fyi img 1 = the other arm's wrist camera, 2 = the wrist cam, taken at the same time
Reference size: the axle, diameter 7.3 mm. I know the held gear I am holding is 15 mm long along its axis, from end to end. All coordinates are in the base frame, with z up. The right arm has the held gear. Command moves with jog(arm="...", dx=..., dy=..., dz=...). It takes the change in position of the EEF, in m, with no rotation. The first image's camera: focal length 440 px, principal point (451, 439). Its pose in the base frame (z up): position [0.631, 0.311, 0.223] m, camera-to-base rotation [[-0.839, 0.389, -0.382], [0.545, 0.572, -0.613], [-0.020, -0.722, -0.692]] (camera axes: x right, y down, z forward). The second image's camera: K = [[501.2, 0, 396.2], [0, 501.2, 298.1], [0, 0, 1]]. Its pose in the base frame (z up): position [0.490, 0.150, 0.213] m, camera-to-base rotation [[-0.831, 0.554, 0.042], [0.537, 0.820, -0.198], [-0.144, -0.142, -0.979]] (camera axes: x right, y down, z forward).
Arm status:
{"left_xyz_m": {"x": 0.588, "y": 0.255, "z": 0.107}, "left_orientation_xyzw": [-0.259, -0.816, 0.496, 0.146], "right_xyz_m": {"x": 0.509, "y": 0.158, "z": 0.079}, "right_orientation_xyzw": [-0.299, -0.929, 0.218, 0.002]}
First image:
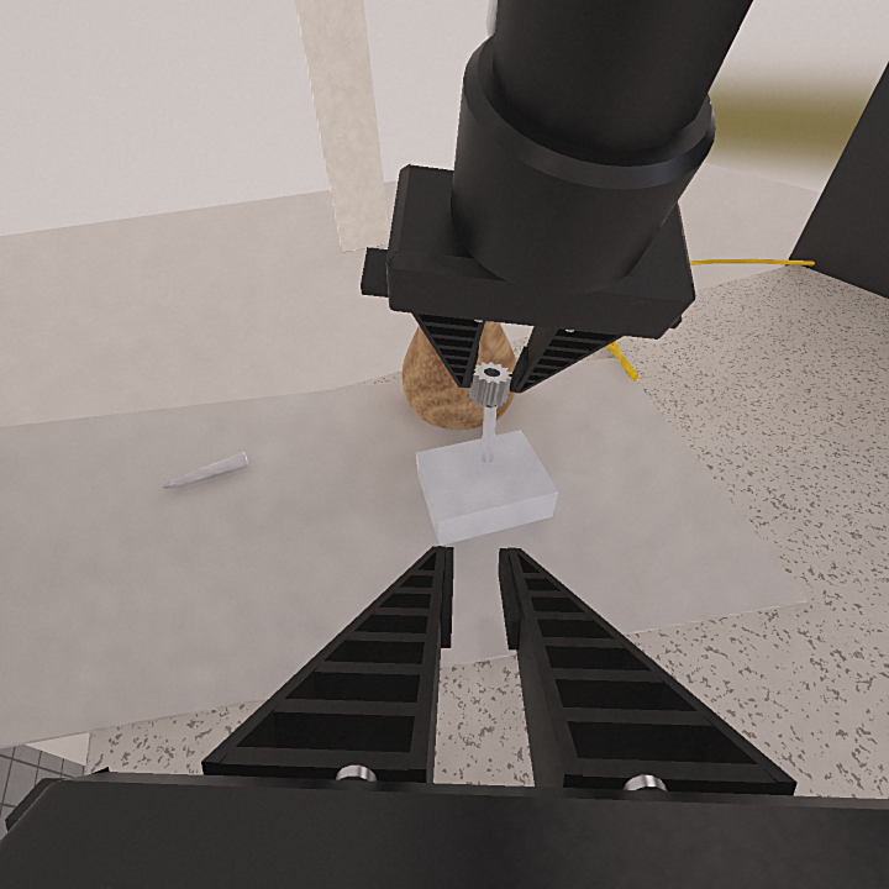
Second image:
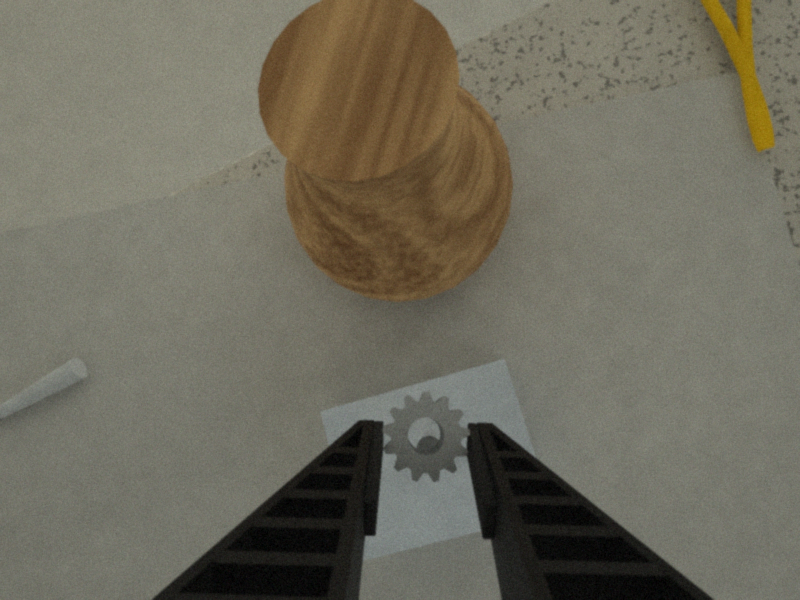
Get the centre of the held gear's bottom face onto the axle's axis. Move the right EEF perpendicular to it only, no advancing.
jog(arm="right", dx=0.001, dy=0.005, dz=0.000)
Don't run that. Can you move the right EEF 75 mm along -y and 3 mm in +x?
jog(arm="right", dx=0.003, dy=-0.075, dz=0.000)
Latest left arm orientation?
[-0.259, -0.816, 0.496, 0.146]
